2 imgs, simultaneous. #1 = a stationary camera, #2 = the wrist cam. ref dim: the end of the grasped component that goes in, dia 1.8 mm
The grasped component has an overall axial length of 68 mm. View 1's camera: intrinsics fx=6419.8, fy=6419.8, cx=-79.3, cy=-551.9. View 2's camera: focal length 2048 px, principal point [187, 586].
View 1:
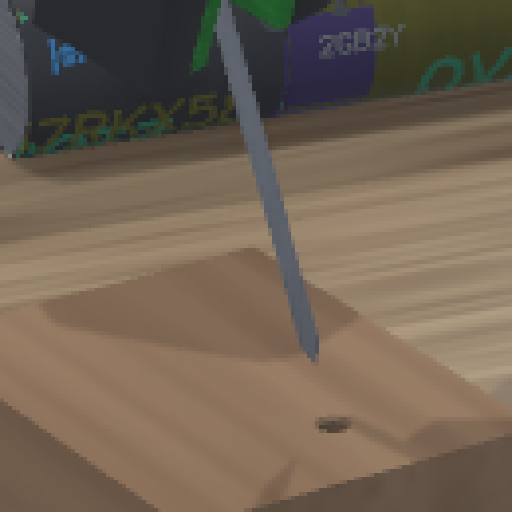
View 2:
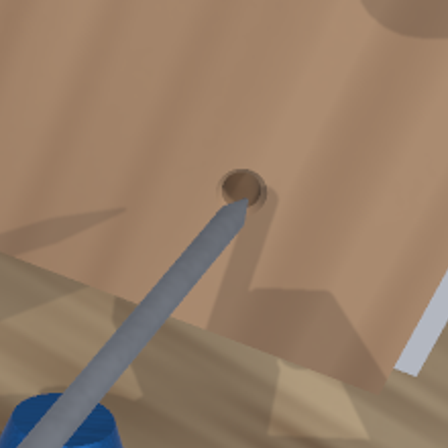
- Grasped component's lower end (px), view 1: [315, 363]
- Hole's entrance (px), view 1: [332, 424]
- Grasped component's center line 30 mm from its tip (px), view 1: [249, 115]
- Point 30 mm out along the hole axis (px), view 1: [329, 113]
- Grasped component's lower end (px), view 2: [246, 199]
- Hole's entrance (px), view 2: [241, 192]
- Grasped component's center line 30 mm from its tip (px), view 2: [51, 433]
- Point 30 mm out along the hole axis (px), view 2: [252, 421]
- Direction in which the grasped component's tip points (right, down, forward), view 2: [0.37, -0.56, 0.75]
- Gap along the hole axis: 5.4 mm
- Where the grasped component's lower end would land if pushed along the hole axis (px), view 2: [244, 165]
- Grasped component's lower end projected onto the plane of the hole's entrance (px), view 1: [316, 418]

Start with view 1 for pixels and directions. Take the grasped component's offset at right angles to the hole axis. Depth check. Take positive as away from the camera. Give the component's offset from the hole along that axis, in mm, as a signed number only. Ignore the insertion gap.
+1.2

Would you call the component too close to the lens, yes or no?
No

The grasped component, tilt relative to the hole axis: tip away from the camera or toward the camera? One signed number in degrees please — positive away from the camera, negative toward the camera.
18.9

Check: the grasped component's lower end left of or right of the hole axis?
Left

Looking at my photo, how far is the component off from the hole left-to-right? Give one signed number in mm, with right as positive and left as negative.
-1.5 mm
